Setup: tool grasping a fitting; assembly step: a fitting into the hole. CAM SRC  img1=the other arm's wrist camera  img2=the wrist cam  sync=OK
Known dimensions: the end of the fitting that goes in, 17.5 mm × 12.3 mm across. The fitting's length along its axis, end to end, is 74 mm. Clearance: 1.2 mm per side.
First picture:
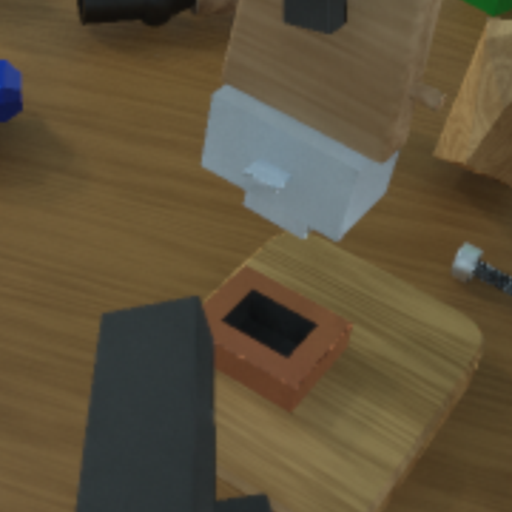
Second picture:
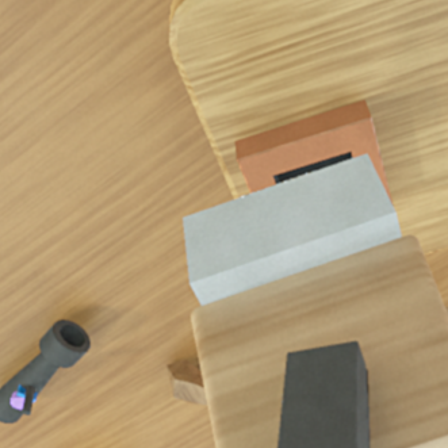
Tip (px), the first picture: (286, 210)
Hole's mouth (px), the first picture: (269, 322)
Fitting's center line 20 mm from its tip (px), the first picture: (302, 146)
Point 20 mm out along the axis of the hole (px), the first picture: (280, 263)
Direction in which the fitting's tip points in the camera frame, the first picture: [-0.12, 0.62, 0.78]
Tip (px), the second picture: (285, 207)
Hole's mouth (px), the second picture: (319, 188)
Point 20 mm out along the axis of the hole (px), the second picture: (331, 235)
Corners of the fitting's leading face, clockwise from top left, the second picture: (239, 197), (314, 171), (329, 216), (257, 240)
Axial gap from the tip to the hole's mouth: 23.8 mm
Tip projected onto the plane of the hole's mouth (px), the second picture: (275, 151)
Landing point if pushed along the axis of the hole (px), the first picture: (273, 281)
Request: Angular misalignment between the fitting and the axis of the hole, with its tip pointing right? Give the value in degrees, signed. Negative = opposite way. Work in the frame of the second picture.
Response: -4
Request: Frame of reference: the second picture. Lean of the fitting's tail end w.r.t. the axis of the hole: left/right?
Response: Right
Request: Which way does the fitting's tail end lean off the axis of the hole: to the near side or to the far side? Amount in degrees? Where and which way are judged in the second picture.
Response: 0°
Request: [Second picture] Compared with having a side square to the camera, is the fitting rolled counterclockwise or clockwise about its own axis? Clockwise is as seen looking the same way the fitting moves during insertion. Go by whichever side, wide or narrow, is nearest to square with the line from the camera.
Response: Counterclockwise
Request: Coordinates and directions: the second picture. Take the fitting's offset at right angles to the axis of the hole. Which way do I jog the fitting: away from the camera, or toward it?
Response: away
